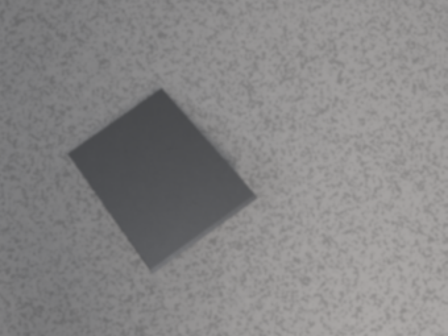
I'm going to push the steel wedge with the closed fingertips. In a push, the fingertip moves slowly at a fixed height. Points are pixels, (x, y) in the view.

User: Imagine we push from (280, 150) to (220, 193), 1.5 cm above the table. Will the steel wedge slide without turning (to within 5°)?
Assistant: No.
